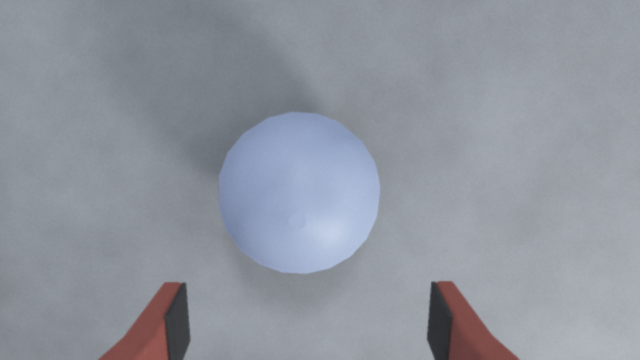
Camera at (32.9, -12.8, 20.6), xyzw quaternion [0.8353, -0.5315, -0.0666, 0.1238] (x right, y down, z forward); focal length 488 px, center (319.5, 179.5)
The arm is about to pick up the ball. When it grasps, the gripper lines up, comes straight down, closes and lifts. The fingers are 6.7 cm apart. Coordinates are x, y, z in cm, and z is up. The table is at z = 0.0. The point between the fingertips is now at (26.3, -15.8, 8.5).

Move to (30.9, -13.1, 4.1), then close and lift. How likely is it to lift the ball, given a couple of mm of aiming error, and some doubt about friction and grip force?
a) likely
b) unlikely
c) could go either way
b

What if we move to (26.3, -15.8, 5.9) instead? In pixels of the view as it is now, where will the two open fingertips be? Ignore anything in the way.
(207, 269) and (410, 268)

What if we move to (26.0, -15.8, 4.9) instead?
(209, 263) and (400, 263)

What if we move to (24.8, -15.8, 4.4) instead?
(200, 285) and (382, 284)
